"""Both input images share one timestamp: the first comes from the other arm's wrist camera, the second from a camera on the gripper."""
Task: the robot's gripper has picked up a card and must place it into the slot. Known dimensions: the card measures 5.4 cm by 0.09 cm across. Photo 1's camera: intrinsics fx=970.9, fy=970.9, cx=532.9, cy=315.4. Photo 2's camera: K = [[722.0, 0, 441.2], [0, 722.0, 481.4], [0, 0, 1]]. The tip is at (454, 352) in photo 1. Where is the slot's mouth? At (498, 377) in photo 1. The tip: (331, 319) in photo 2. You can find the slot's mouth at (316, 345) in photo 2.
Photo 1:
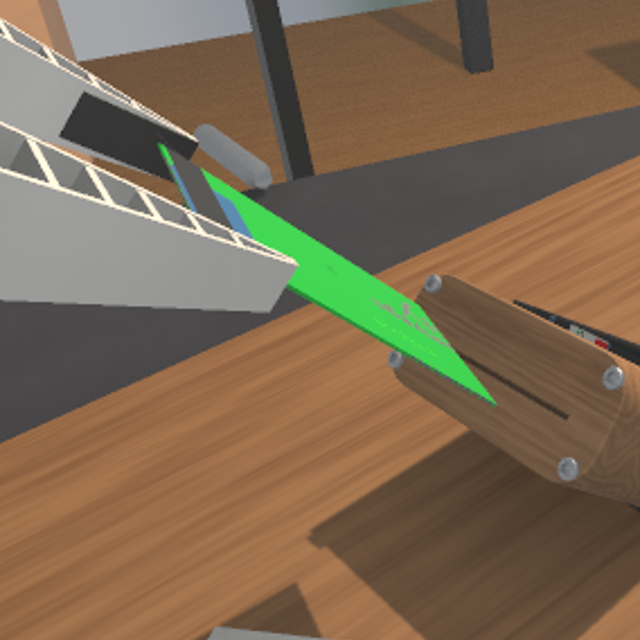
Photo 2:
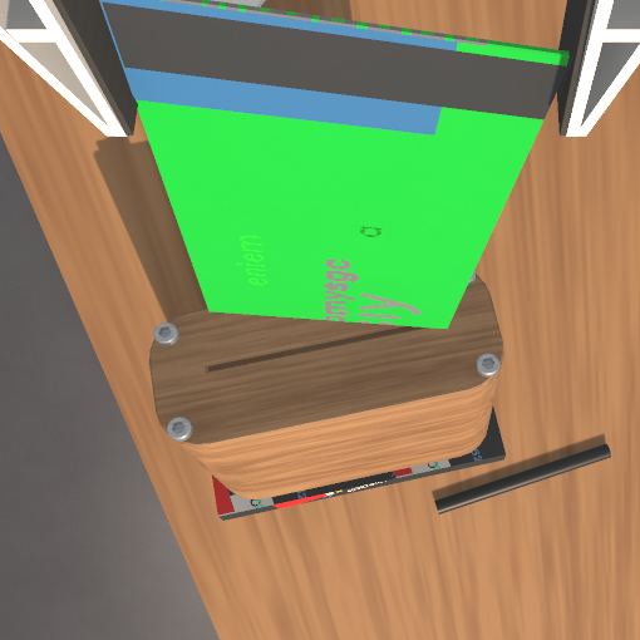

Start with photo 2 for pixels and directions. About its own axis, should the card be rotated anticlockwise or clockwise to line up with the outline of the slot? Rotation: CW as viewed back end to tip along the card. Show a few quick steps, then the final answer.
Across its tip, its midline runs from (215, 310) to (441, 327)
Matched to the slot, that would run from (217, 334) to (438, 304)
So it's rolled about 13° clockwise
=> Anticlockwise

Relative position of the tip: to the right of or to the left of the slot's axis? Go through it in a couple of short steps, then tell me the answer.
Tip at (331, 319), slot at (316, 345)
Gap along the axis ≈ 14.1 mm
Pushed straight in, it lands at (339, 346)
Its miss has a component of 21.8 px to the right
Scale that way ≈ 4.04 px/mm
Offset = 21.8 / 4.04 = 5.4 mm
=> Right

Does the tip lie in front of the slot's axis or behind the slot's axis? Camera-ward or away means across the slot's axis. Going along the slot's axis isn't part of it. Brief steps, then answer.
Photo 2: tip at (331, 319), slot at (316, 345)
Photo 1: tip at (454, 352), slot at (498, 377)
Let g be the gap along the axis, d the offset away from photo 2's camera, and s the offset to the right in photo 2
s ≈ 5.4 mm
In photo 2 it looks 4.6 mm out along the axis: 0.45 g + 0.89 d - 0.03 s = 4.6
In photo 1 it looks 13.5 mm out along the axis: 0.67 g + 0.01 d + 0.74 s = 13.5
Solving: g = 14.2 mm, d = -1.8 mm
=> In front

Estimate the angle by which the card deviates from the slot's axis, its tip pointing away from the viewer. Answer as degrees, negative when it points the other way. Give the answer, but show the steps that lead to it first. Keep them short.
Tip at (331, 319)
50 mm back along its center line: (337, 197)
If it were straight, that would be at (289, 173)
The difference has a component of 33.1 px toward the viewer
At about 5.31 px/mm, that's 33.1 / 5.31 = 6.2 mm
Its back end leans asin(6.2 / 50) = 7° that way, so its tip points away from the viewer
=> 7

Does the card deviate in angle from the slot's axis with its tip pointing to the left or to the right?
Left
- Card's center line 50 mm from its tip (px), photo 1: (309, 264)
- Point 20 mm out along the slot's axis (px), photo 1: (450, 358)
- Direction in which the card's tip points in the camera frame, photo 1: [0.63, 0.44, 0.64]
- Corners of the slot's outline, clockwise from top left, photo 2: (210, 364), (419, 322), (420, 327), (211, 369)
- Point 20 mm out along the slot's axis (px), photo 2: (302, 306)
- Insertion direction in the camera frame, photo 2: [-0.01, 0.26, 0.97]
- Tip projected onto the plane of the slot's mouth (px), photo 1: (487, 366)

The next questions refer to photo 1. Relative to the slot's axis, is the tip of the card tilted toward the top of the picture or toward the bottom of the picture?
Down

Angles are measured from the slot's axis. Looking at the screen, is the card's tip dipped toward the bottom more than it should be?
Yes

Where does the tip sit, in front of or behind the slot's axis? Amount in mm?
Behind, 5.4 mm
